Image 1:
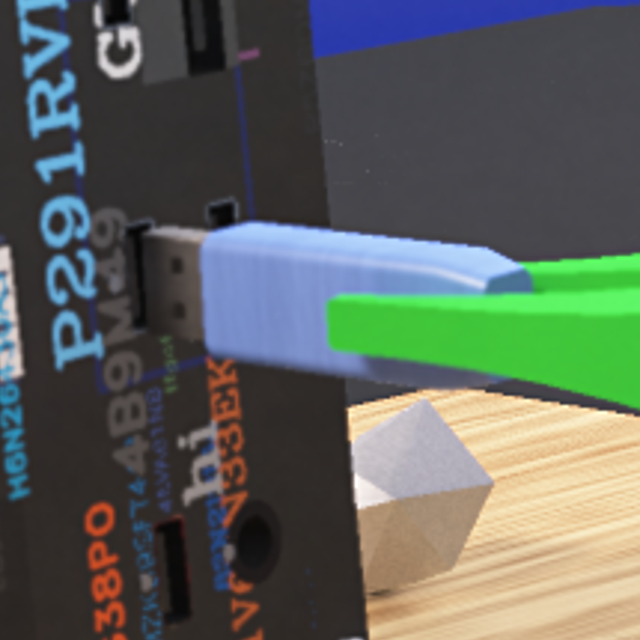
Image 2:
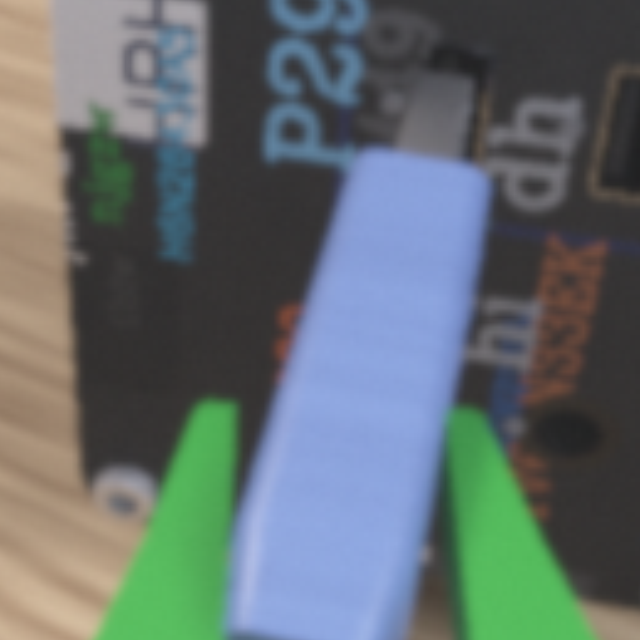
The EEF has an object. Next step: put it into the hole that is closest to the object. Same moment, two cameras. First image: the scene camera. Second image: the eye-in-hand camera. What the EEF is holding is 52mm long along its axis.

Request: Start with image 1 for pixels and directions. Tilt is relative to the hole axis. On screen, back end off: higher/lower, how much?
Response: Lower, 3.9°
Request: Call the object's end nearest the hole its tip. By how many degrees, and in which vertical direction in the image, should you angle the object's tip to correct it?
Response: 3.9° down
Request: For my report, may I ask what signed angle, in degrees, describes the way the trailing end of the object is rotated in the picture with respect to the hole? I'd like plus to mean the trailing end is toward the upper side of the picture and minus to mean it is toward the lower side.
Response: -3.9°
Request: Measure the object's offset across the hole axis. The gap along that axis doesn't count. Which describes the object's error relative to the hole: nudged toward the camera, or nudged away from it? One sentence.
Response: It's nudged toward the camera.
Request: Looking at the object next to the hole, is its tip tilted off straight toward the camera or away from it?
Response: Its tip is tilted off away from the camera.
